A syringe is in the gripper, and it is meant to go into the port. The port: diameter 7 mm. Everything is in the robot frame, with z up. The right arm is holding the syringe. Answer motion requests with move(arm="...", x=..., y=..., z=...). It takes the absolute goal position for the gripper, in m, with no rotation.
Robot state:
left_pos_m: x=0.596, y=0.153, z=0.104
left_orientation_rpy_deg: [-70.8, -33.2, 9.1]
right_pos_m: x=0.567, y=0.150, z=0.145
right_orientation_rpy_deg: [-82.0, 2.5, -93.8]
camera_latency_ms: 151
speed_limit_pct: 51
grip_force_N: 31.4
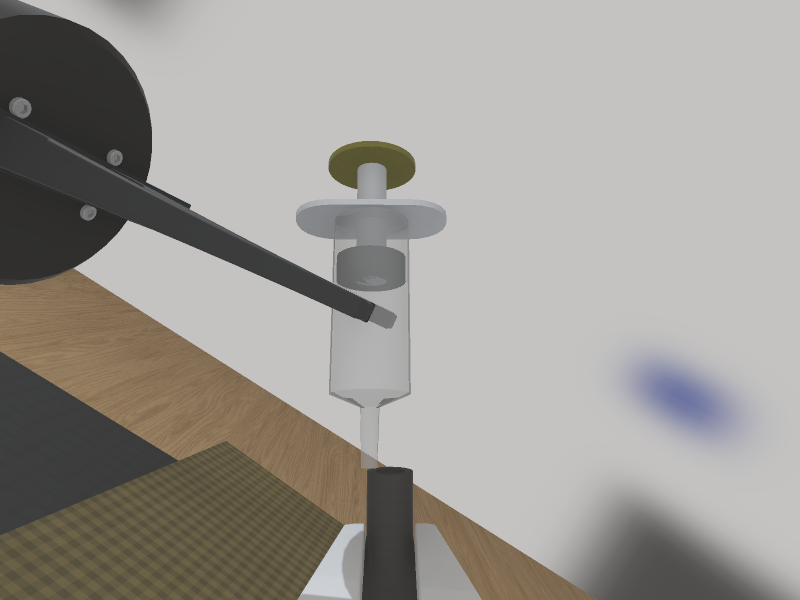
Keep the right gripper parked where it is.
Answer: move(arm="right", x=0.567, y=0.150, z=0.145)
